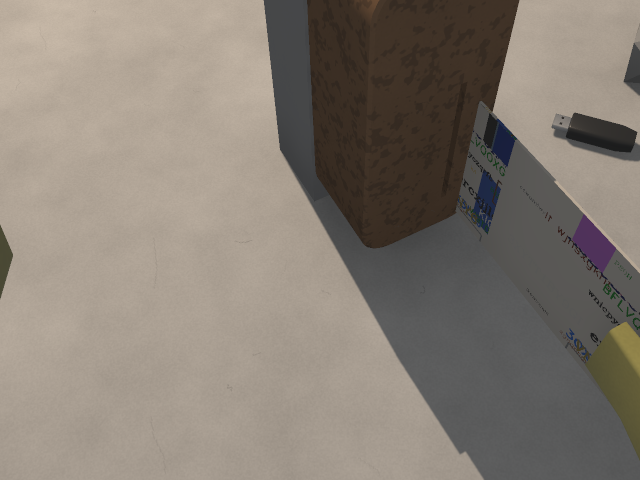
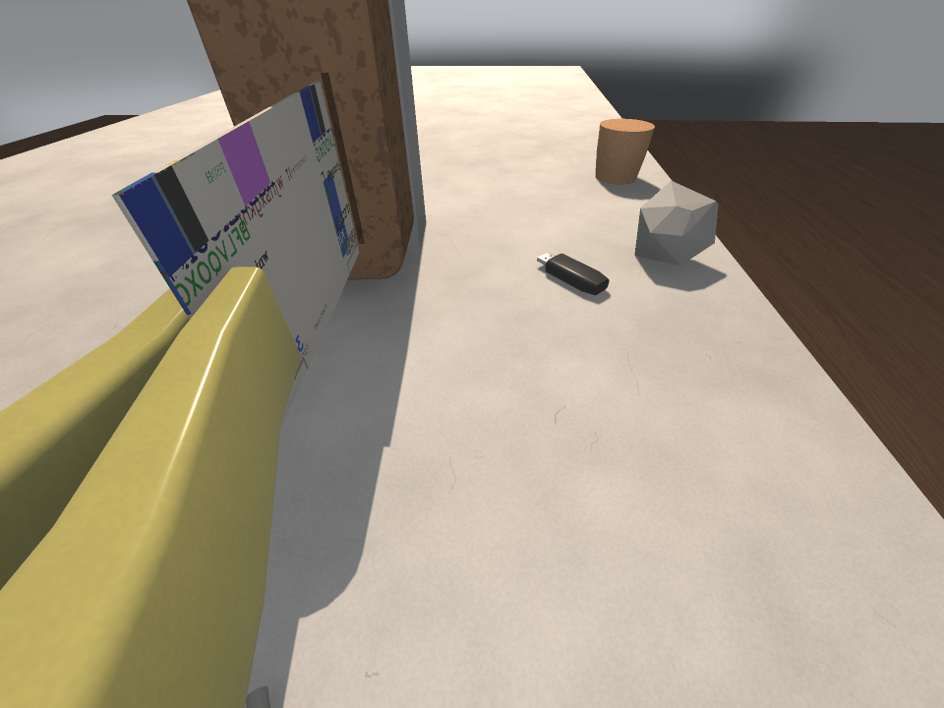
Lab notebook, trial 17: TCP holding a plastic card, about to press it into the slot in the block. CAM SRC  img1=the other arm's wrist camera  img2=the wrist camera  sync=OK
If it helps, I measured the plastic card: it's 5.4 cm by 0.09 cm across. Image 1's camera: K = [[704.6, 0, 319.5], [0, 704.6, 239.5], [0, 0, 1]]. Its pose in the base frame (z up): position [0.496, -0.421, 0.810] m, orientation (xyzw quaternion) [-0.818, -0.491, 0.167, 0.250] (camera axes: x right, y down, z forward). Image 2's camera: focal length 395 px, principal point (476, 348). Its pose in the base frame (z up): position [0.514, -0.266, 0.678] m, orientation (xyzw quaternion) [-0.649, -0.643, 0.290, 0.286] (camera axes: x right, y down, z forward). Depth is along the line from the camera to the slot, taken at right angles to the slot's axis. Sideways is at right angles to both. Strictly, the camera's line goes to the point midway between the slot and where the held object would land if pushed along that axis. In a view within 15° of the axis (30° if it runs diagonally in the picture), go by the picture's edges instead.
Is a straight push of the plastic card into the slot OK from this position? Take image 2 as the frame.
Yes. It's lined up and straight, so slide it straight in.
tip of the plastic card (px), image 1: (467, 160)
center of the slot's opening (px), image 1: (452, 145)
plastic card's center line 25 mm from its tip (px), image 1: (512, 213)
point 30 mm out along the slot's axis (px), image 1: (506, 207)
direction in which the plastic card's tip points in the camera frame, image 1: [-0.46, -0.72, 0.52]
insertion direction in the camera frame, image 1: [-0.46, -0.72, 0.52]
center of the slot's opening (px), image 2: (345, 169)
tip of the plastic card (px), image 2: (341, 178)
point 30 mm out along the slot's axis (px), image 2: (320, 204)
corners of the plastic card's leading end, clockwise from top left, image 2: (318, 86), (321, 86), (358, 248), (356, 248)
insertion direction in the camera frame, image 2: [0.00, -0.67, 0.74]
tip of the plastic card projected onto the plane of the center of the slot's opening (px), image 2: (346, 170)
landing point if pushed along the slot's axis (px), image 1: (453, 145)
